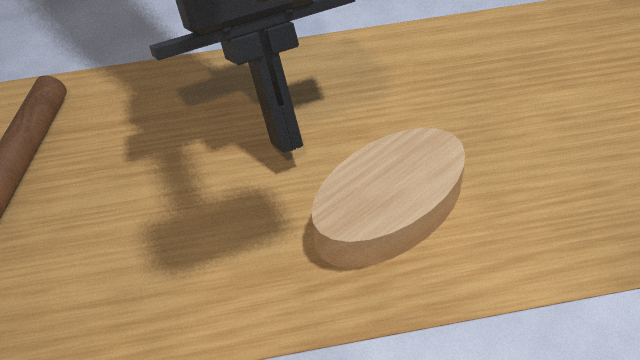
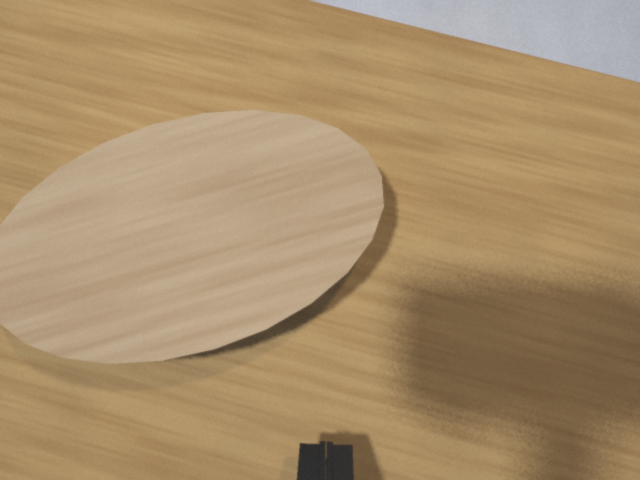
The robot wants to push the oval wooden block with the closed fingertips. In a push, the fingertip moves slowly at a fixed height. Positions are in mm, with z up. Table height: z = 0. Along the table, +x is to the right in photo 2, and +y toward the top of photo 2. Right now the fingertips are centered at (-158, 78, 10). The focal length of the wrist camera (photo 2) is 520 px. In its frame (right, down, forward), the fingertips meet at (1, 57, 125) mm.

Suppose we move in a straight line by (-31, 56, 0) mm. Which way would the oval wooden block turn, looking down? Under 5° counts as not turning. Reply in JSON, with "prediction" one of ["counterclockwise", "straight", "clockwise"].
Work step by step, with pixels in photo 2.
The push goes from (325, 477) to (200, 245).
In photo 2, it goes mostly up.
The center of mass is at (194, 238).
The push's line passes through the center of mass.
Pushing up, through the center of mass, slides it with almost no turn.
Answer: {"prediction": "straight"}
